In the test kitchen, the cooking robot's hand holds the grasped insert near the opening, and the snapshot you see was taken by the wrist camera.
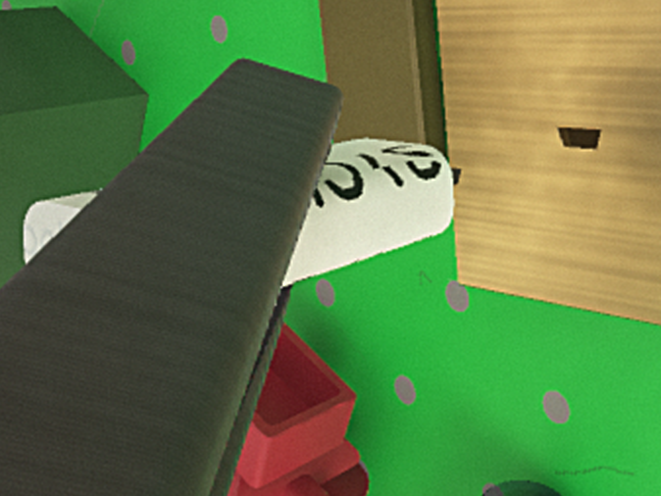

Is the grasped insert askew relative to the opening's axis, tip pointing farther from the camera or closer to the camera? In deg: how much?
5° farther
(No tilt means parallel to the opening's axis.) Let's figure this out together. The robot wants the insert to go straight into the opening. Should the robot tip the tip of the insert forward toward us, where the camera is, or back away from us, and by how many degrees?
Forward toward us, 5 degrees.
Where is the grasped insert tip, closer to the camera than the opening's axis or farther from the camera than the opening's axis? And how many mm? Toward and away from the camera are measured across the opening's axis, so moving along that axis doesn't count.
4.9 mm farther
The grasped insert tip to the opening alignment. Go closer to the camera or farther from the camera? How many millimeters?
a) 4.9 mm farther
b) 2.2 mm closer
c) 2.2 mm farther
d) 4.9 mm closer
d
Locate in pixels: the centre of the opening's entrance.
[578, 138]
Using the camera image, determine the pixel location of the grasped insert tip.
[442, 173]
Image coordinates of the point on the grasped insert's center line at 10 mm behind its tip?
[375, 191]
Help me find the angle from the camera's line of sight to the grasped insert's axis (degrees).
42
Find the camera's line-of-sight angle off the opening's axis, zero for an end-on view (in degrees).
39
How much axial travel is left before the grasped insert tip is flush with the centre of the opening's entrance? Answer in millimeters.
17.4 mm
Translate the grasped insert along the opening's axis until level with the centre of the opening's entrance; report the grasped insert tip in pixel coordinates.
[547, 144]
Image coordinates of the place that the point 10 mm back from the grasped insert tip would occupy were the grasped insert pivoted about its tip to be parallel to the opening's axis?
[369, 194]
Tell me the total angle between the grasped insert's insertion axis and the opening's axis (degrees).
5
